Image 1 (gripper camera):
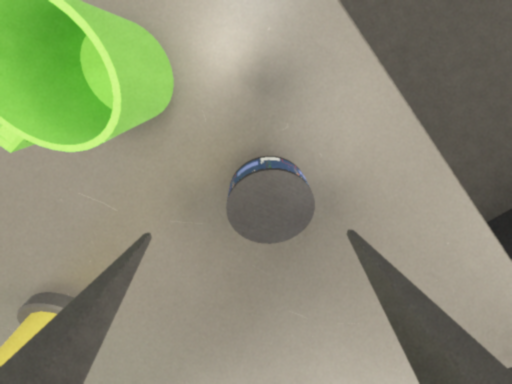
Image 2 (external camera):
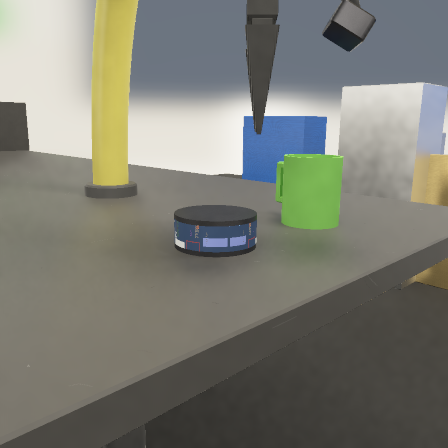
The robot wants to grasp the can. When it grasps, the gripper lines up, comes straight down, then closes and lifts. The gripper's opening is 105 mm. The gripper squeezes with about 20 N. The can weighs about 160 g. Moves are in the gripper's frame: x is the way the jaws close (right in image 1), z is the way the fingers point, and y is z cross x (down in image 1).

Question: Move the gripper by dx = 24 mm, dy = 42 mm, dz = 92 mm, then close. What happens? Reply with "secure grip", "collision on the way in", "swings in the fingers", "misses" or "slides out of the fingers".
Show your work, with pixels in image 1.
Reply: Open fingertips: [221, 205] and [325, 204]
Their height above the table: 23 mm
Way in: clear.
The fingers overlap it by 12 mm from their tips.
Width at the pads: 84 mm
Once gripped, the pads press on it head-on.
Weight: about 160 g
Center of mass: [269, 200], 1 mm horizontally from the middle of where it's gripped
The pads can hold that.
Answer: secure grip
